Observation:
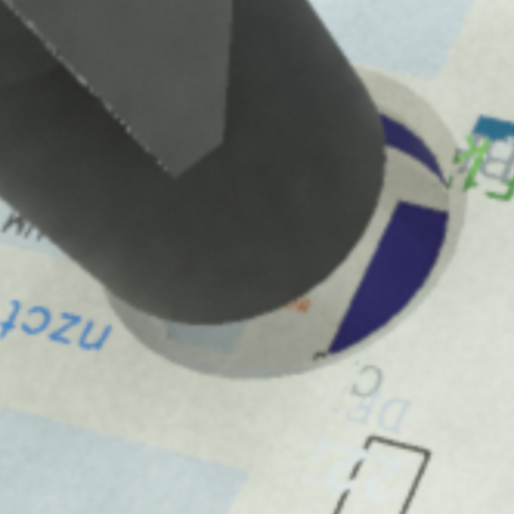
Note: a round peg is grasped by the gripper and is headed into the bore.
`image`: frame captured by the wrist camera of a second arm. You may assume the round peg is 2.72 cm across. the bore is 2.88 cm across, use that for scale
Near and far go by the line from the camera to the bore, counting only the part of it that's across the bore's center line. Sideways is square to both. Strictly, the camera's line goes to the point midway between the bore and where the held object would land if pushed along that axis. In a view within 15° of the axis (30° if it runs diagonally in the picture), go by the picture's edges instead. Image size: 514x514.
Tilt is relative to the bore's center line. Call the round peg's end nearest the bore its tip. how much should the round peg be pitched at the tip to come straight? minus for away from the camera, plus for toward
+8°
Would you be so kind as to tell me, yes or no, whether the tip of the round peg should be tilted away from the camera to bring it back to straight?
No
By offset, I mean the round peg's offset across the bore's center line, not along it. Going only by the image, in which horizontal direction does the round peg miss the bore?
Leftward
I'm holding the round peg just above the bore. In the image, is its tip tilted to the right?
Yes
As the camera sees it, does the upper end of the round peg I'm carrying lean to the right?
No
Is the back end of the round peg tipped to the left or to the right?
left
